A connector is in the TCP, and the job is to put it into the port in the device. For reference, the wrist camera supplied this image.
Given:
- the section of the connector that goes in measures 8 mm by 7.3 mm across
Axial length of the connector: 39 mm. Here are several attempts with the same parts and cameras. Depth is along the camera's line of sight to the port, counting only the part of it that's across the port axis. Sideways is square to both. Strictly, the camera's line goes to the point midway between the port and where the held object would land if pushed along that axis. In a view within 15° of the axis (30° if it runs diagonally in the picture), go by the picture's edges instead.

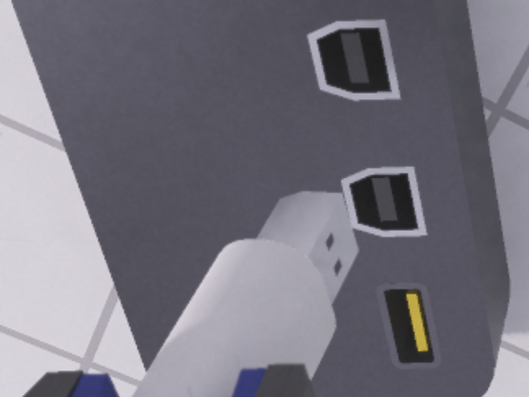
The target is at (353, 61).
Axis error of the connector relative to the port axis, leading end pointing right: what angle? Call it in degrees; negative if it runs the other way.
4
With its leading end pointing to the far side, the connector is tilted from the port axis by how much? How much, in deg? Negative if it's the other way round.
-10

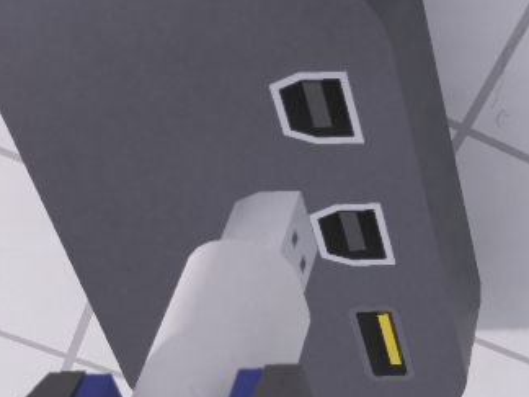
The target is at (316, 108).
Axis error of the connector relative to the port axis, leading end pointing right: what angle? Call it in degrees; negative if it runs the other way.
0
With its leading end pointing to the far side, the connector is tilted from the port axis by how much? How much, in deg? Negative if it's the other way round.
0

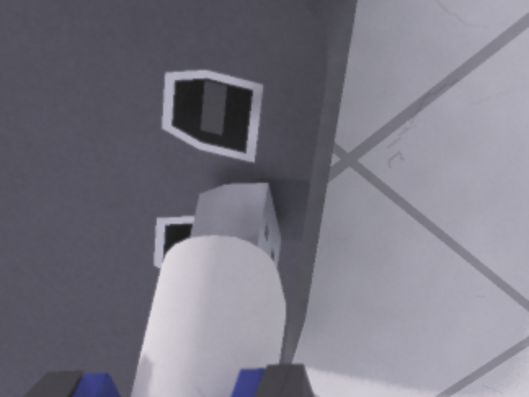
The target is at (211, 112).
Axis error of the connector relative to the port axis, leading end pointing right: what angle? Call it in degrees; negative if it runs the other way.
-7

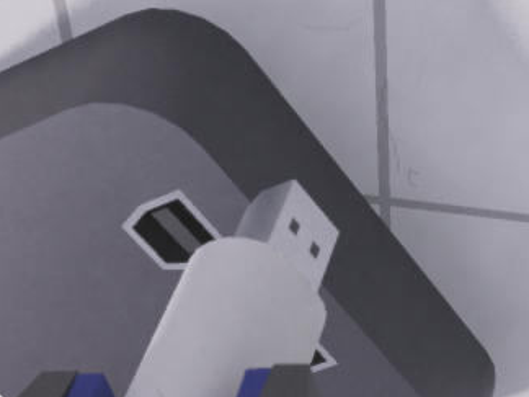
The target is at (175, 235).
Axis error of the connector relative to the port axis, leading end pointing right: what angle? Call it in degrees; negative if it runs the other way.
1
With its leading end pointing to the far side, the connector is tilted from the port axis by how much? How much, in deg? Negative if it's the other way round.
-2

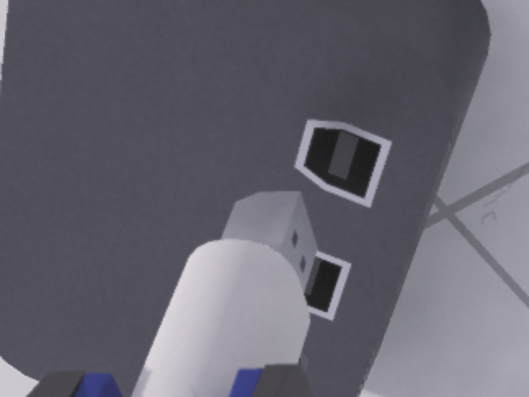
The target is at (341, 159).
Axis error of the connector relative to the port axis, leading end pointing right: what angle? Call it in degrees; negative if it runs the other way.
-6

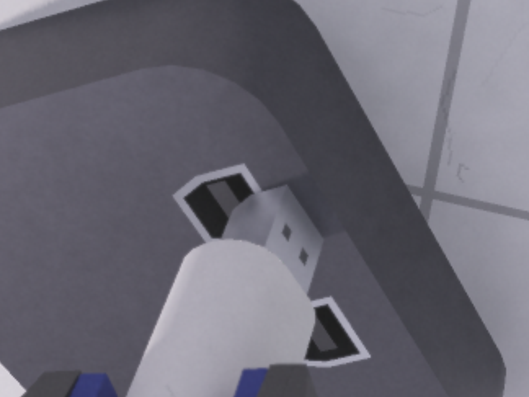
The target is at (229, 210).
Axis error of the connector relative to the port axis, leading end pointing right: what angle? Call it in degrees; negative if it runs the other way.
0
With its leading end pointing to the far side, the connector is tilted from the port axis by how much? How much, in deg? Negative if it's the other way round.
0

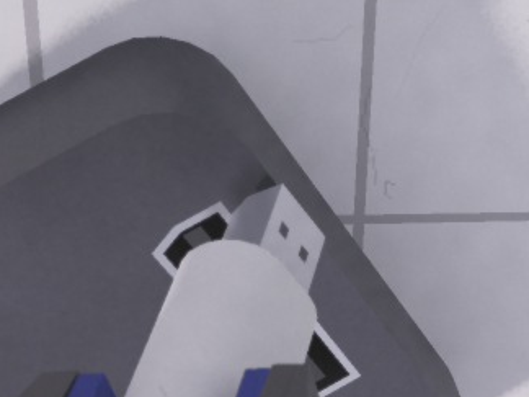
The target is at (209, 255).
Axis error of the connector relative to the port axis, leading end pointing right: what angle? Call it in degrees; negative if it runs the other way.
20
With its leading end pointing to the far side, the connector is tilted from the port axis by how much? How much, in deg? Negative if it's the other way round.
-7
